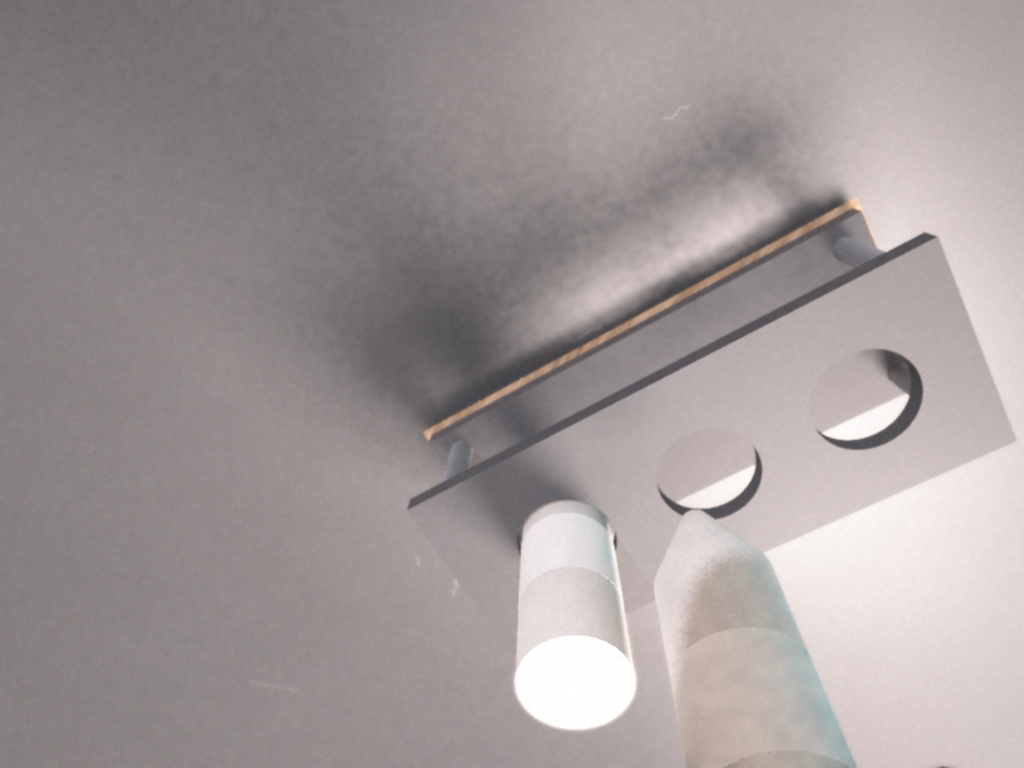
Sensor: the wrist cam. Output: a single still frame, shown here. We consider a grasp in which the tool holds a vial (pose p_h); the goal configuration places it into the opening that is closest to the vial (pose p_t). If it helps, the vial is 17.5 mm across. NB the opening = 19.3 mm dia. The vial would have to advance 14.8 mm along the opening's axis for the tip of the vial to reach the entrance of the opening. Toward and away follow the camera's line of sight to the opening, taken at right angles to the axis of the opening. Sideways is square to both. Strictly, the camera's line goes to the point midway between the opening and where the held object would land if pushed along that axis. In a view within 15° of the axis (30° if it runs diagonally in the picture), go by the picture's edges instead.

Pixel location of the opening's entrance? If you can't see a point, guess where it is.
[709, 475]

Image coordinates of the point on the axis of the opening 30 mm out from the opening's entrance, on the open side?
[754, 575]

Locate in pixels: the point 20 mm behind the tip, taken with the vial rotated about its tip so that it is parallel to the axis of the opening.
[723, 598]

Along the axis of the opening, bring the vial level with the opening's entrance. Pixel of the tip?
[678, 476]

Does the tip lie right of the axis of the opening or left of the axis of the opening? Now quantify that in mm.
5.1 mm left

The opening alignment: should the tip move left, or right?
right

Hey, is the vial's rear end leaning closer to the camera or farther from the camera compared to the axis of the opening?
farther

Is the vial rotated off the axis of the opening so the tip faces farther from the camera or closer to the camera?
closer
